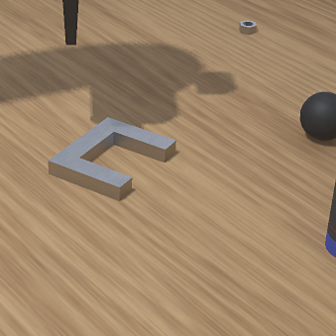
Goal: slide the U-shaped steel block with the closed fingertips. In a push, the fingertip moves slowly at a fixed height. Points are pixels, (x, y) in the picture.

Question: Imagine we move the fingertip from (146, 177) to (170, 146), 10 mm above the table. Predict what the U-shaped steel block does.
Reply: It slides, and turns counterclockwise by about 10° (seen from above).
